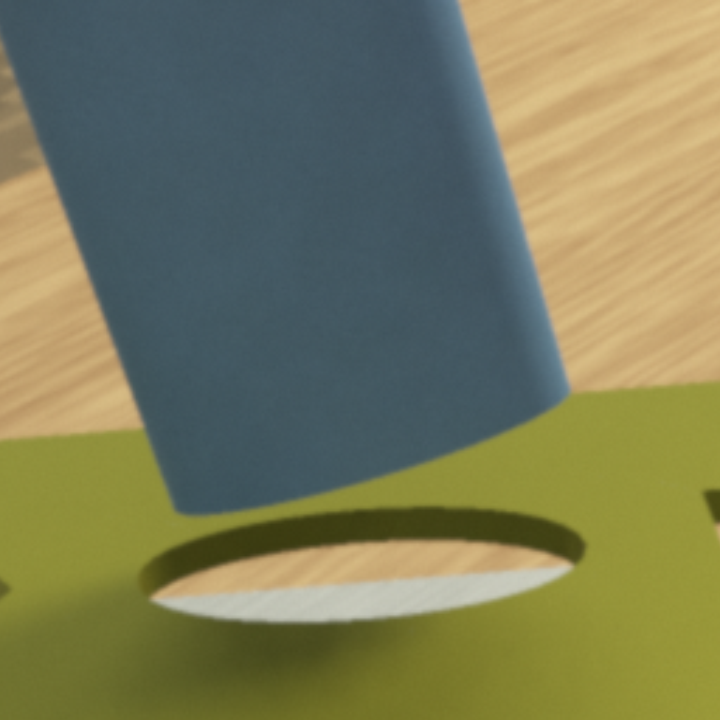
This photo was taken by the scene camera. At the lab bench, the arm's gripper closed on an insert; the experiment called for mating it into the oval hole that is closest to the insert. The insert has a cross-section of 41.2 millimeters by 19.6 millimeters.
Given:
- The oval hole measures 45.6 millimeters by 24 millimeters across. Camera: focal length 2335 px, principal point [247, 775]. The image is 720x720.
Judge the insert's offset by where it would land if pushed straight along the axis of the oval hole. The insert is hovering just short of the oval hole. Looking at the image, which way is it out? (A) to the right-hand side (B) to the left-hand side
A
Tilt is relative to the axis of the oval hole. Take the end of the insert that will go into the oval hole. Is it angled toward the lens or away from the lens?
Toward the lens
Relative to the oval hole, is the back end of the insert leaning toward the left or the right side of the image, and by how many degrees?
Toward the left side, 14 degrees
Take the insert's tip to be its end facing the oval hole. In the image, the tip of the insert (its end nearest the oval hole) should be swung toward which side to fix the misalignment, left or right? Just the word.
left
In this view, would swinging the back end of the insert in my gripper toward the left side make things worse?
Yes
